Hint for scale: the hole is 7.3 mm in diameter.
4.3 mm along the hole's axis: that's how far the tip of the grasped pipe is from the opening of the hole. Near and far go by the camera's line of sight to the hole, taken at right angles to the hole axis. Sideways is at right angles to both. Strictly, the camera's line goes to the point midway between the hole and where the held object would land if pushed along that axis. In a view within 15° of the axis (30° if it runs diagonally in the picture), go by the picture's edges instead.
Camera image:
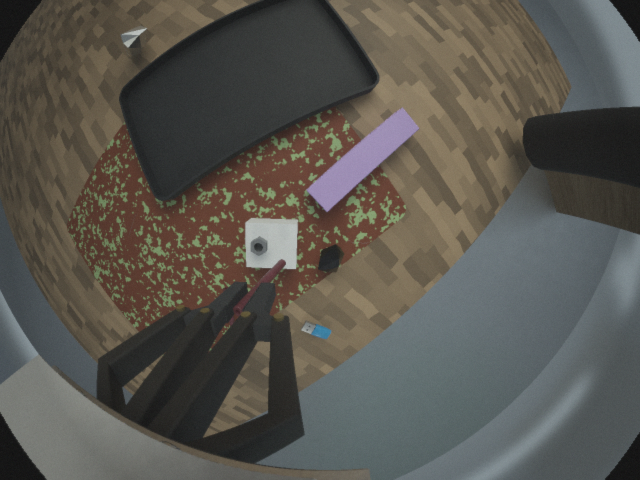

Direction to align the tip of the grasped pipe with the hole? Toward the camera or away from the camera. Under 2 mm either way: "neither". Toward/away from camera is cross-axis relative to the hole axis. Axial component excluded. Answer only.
Toward
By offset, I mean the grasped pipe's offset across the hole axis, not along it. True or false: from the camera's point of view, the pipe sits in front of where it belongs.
False
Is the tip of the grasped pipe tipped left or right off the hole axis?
Right
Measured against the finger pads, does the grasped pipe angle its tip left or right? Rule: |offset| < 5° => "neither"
Right
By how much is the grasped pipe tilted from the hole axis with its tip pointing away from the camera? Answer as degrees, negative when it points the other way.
-10
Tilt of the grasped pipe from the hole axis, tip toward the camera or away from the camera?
Toward
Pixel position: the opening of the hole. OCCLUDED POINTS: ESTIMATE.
(258, 247)
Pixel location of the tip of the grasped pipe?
(282, 262)
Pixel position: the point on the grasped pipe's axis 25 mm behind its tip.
(269, 276)
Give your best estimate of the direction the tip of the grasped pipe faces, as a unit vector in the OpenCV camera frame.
[0.18, -0.28, 0.94]
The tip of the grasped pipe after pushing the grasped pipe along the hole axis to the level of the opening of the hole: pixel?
(282, 261)
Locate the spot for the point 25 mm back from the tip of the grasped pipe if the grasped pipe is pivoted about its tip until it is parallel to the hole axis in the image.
(279, 275)
